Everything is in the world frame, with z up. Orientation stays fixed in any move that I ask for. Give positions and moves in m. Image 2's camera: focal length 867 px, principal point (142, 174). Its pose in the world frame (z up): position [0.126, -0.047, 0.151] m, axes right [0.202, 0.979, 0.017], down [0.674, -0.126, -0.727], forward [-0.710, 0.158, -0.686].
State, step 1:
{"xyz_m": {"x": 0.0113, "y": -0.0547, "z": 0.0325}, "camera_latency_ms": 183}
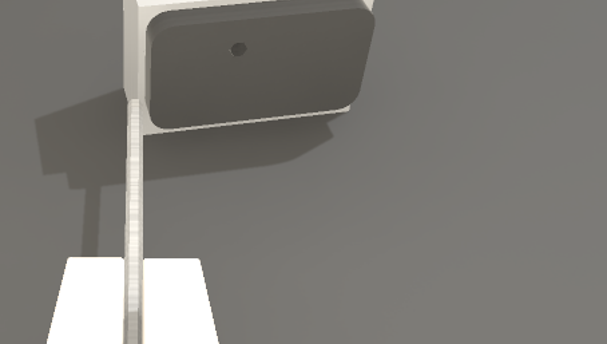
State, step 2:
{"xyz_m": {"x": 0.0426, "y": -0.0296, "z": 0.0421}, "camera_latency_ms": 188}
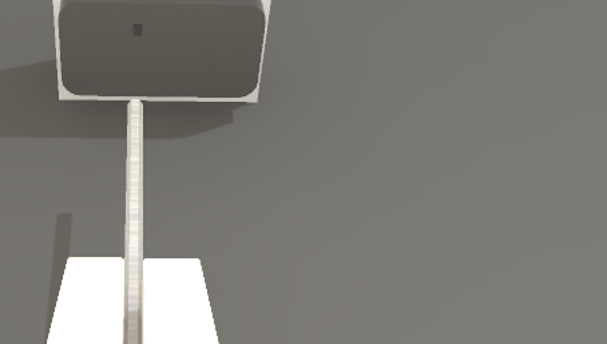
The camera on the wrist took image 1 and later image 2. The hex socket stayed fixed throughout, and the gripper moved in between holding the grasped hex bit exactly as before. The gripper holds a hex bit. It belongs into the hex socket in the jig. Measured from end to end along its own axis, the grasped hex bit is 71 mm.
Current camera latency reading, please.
188 ms

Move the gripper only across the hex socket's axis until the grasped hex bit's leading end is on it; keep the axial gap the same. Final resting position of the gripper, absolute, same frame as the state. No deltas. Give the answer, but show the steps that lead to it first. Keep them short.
Now at {"x": 0.0426, "y": -0.0296, "z": 0.0421}
Move by {"x": 0.0001, "y": 0.0005, "z": 0.0003}
x: 0.0426 + 0.0001 = 0.0427
y: -0.0296 + 0.0005 = -0.0291
z: 0.0421 + 0.0003 = 0.0424
Answer: {"x": 0.0427, "y": -0.0291, "z": 0.0424}

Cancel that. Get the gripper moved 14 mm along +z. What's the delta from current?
{"x": 0.0000, "y": 0.0000, "z": 0.0140}
